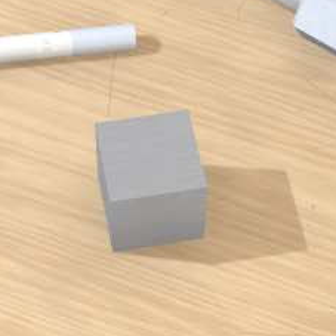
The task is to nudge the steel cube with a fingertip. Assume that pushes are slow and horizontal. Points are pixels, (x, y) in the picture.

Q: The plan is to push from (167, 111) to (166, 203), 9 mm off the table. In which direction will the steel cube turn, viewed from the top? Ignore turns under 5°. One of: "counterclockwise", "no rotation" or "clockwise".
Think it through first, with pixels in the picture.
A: In the picture, it goes mostly down.
The center of mass is at (150, 181). Projected to the push's height, it's at (150, 199).
The push's line passes right of the center of mass.
Pushing down, right of the center of mass, turns it clockwise.
Answer: clockwise
